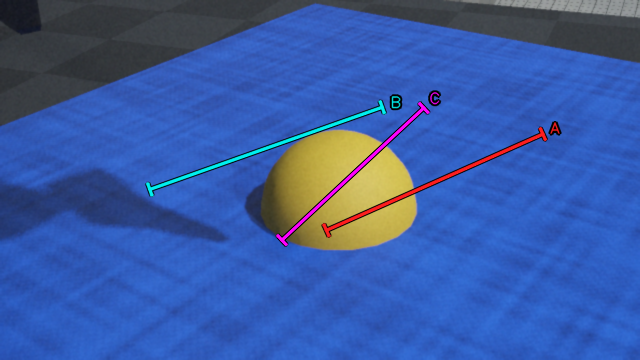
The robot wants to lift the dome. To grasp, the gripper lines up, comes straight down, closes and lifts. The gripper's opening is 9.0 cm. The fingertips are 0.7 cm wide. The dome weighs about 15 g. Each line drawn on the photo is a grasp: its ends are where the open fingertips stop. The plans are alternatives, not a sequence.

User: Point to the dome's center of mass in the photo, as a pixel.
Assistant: (338, 182)

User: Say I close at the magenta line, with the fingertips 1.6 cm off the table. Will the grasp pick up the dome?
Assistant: No

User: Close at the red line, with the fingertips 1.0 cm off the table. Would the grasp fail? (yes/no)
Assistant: yes
